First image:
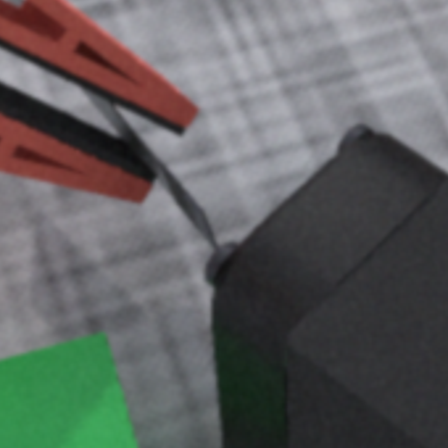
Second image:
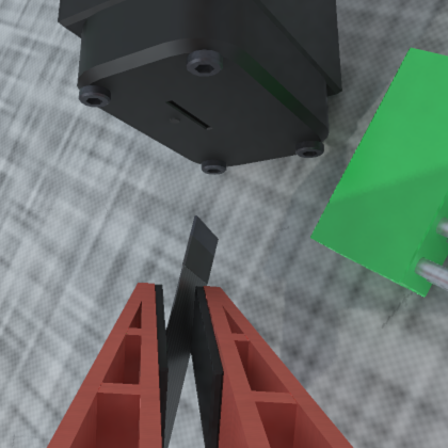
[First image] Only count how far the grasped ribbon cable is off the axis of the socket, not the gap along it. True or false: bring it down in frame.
False

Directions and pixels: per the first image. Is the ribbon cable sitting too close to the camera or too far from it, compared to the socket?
Too far

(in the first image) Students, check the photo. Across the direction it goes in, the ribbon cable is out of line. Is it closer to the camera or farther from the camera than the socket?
Farther

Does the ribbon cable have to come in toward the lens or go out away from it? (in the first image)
in

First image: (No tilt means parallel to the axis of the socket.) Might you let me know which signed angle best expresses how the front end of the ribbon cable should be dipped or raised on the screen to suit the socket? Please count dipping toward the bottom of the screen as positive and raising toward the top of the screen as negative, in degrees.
-12°

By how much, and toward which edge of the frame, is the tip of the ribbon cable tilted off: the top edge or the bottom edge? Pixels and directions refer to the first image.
12° toward the bottom edge
